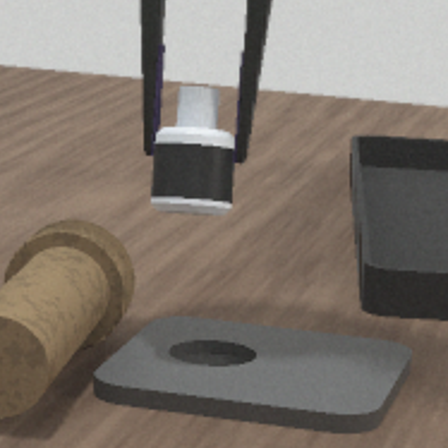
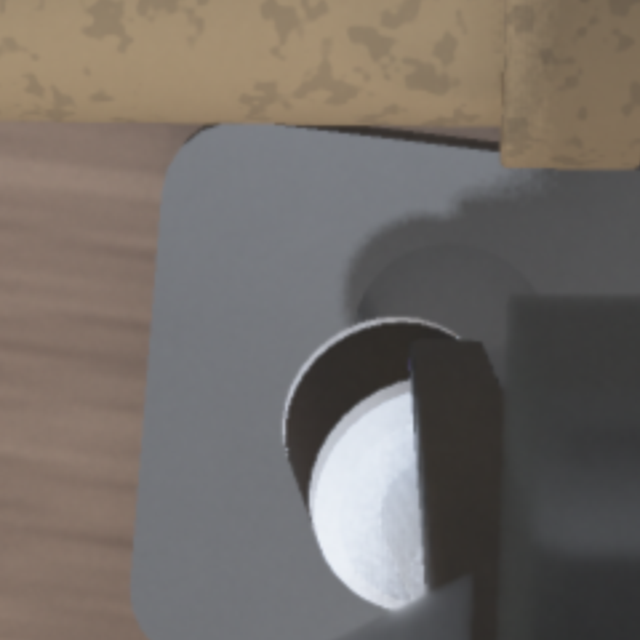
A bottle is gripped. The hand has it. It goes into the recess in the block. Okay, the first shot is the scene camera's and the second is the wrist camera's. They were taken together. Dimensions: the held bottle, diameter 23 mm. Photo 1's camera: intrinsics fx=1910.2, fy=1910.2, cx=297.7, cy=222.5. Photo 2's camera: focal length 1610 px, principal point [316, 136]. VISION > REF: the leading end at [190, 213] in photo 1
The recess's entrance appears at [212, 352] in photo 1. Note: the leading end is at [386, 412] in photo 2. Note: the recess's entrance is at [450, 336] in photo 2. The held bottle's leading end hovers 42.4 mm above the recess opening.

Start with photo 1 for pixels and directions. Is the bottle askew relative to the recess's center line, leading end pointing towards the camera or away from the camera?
towards
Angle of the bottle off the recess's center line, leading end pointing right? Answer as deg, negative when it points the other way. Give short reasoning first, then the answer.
Leading end at [190, 213]
30 mm back along its center line: [198, 108]
If it were straight, that would be at [195, 108]
The difference has a component of 2.4 px right
At about 3.55 px/mm, that's 2.4 / 3.55 = 0.7 mm
Its tail end leans asin(0.7 / 30) = 1° that way, so its leading end points left
Answer: -1
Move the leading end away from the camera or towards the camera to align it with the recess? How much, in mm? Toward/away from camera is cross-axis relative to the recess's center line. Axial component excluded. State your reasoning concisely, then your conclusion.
Photo 1: leading end at [190, 213], recess at [212, 352]
Photo 2: leading end at [386, 412], recess at [450, 336]
Let g be the gap along the axis, d the offset away from photo 1's camera, and s the offset to the right in photo 1
s ≈ -8.4 mm
In photo 1 it looks 39.1 mm out along the axis: 0.96 g + 0.29 d = 39.1
In photo 2 it looks -6.5 mm across the axis (right is positive): 0.98 d + 0.18 s = -6.5
Solving: g = 42.3 mm, d = -5.1 mm
Answer: away, 5.1 mm
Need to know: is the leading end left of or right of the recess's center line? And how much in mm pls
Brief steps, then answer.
Leading end at [190, 213], recess at [212, 352]
Gap along the axis ≈ 42.4 mm
Pushed straight in, it lands at [183, 356]
Its miss has a component of 29.2 px left
Scale that way ≈ 3.46 px/mm
Offset = 29.2 / 3.46 = 8.4 mm
Answer: left, 8.4 mm
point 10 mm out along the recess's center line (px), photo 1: [214, 319]
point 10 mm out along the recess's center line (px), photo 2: [449, 364]
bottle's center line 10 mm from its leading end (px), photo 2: [407, 451]
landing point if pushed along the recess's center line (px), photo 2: [404, 280]
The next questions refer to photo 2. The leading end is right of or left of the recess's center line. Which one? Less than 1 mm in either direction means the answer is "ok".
left
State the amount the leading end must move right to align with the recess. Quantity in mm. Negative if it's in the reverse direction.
6.8
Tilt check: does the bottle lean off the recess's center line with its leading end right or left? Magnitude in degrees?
left, 15°
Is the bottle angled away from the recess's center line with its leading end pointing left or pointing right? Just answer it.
left
